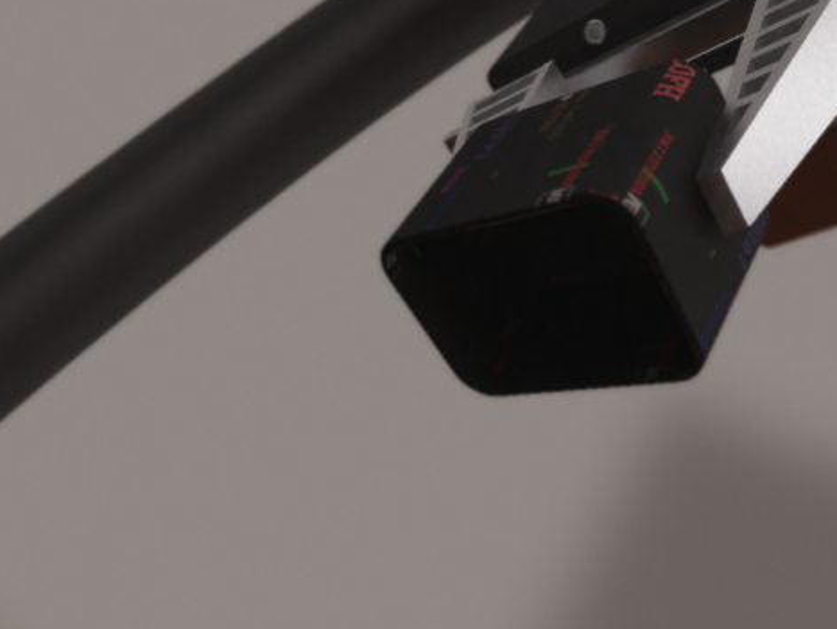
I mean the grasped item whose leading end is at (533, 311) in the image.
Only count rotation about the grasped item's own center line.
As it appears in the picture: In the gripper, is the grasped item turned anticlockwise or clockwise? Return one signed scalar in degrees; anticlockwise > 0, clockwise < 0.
-4
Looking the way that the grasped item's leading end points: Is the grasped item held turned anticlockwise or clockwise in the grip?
Anticlockwise
